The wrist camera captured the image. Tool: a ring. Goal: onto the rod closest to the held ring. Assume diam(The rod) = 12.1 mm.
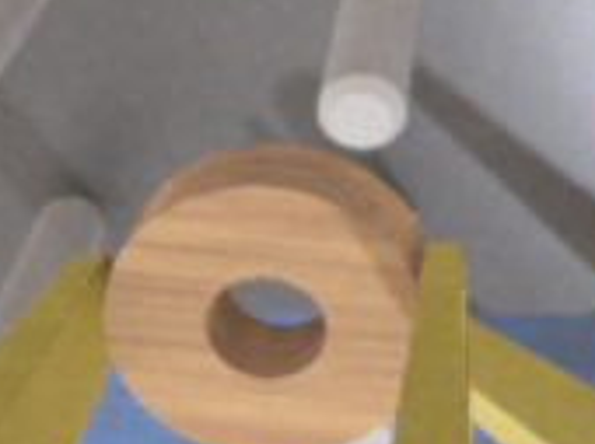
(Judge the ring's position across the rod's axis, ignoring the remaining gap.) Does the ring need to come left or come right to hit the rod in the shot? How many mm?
Right, 5.8 mm
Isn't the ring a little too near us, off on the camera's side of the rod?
Yes
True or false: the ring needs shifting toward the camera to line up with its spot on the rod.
False
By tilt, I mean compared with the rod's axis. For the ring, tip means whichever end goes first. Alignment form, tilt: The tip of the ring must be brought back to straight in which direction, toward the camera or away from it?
The tip must be brought back 4° toward the camera.
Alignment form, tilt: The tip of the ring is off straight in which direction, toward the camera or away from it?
The tip is off straight by 4° away from the camera.
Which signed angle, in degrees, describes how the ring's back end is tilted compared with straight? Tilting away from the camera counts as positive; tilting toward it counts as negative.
-4°
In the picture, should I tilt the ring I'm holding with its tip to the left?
Yes
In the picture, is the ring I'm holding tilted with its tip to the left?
No
